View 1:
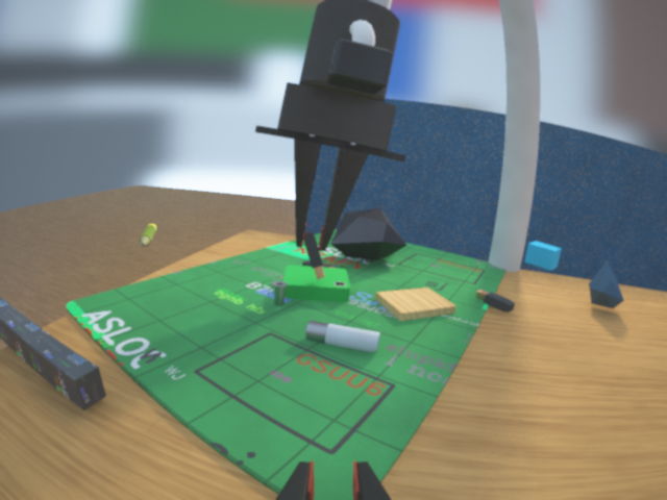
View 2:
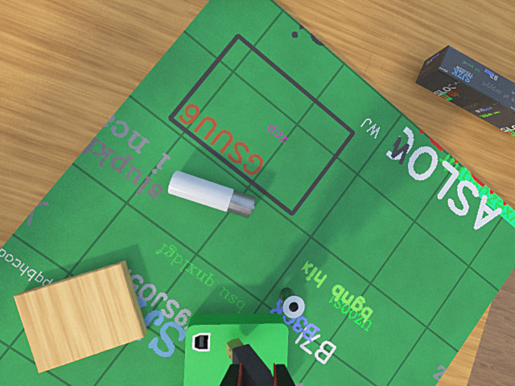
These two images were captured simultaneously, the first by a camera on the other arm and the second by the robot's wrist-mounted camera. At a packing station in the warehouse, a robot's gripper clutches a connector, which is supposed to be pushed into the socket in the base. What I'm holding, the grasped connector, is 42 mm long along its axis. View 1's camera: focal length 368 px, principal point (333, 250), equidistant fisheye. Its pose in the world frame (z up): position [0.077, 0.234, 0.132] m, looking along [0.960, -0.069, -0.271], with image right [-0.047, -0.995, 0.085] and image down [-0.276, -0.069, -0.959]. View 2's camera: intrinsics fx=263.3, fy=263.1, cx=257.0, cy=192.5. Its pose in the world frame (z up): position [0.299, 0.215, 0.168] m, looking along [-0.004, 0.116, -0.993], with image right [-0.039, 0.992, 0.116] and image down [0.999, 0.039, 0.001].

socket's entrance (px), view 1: (340, 283)
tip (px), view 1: (320, 277)
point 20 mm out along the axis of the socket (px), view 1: (342, 262)
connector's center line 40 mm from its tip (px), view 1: (308, 235)
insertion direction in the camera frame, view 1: [-0.08, 0.96, 0.27]
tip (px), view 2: (232, 346)
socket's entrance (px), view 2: (201, 342)
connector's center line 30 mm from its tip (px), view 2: (255, 380)
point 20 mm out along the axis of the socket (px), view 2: (197, 364)
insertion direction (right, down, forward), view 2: [-0.12, 0.00, 0.99]
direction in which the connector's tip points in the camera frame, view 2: [-0.45, 0.00, 0.90]
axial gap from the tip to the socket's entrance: 5.5 mm
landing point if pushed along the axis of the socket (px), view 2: (232, 340)
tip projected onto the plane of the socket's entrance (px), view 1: (320, 282)

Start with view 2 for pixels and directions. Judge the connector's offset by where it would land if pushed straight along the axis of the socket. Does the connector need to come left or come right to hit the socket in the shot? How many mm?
Left, 17.8 mm

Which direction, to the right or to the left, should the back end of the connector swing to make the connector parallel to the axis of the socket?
left

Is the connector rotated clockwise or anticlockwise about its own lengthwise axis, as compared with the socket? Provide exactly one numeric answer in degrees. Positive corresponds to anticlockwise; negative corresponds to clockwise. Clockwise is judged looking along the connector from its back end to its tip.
2
